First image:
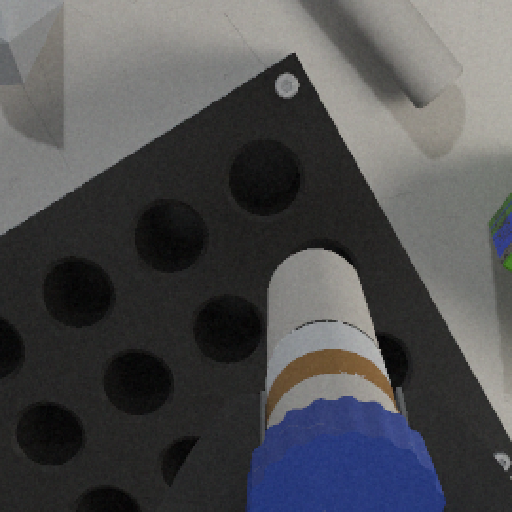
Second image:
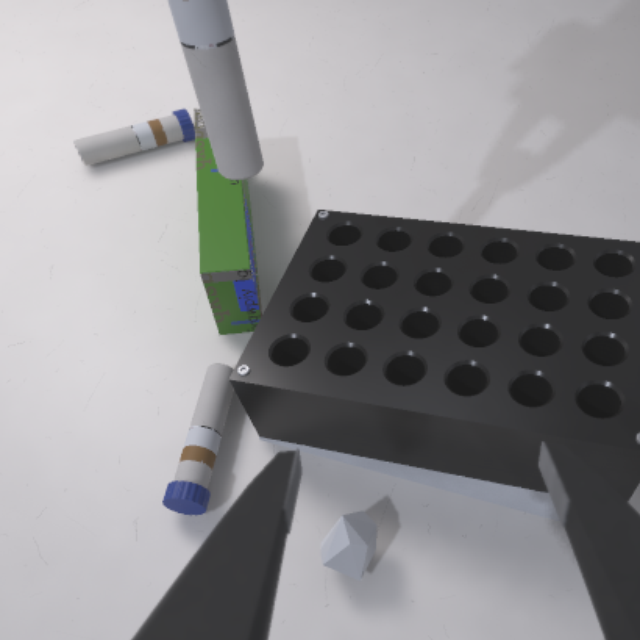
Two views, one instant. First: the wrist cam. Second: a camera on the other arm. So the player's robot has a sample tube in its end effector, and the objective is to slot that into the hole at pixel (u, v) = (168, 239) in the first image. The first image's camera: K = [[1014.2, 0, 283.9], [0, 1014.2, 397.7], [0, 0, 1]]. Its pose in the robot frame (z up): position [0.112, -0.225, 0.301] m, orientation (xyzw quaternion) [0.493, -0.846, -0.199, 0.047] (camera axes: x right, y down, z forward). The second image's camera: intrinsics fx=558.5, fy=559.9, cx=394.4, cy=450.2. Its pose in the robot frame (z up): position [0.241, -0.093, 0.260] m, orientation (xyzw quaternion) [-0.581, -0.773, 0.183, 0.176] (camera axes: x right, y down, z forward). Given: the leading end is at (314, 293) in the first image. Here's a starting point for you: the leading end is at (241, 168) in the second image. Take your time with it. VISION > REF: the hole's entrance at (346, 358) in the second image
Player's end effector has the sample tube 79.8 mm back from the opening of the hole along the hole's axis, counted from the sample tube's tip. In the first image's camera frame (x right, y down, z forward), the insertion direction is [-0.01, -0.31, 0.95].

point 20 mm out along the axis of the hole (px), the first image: (160, 253)
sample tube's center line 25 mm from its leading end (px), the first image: (321, 340)
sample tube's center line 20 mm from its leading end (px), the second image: (226, 108)
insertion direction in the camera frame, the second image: [0.08, 0.52, 0.85]
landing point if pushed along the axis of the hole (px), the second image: (294, 327)
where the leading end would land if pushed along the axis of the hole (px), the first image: (302, 223)
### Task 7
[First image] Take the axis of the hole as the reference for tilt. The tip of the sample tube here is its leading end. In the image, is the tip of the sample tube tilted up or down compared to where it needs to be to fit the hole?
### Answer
up
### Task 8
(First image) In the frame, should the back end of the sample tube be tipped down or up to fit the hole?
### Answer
up
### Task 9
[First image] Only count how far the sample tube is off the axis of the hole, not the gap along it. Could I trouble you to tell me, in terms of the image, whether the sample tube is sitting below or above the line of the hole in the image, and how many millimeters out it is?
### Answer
Above, 3.8 mm
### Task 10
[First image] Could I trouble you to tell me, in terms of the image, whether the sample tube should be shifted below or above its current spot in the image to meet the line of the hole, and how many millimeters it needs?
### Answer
Below, 3.8 mm
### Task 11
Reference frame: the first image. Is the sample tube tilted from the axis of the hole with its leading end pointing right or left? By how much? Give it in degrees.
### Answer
0.0°
